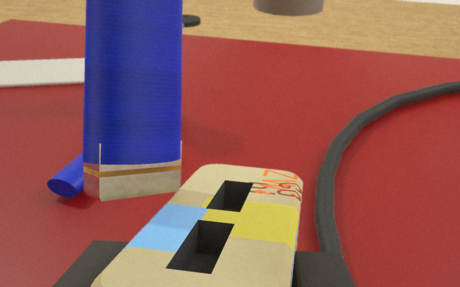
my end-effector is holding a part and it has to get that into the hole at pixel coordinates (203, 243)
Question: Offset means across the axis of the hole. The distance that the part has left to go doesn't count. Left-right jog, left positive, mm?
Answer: -10 mm

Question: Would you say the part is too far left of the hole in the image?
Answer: Yes

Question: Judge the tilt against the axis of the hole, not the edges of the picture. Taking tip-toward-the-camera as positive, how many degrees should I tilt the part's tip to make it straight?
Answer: -7 degrees

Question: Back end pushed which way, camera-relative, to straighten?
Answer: Toward the camera.

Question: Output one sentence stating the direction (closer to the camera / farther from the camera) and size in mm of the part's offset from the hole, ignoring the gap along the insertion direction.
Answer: The part is 16 mm farther from the camera.
